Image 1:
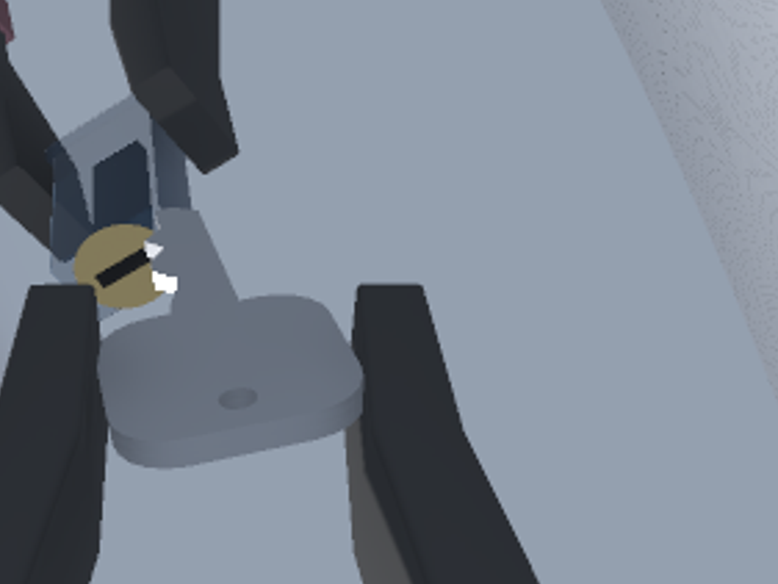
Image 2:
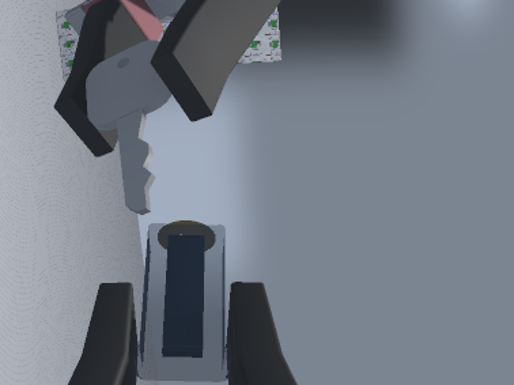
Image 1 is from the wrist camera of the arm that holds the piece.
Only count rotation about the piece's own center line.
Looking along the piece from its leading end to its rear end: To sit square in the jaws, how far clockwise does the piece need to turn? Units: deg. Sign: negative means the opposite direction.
-7
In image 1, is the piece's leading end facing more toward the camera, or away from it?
Away
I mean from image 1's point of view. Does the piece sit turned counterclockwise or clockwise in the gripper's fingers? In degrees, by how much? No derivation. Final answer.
Counterclockwise, 7 degrees
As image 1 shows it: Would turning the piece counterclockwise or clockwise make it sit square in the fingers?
Clockwise
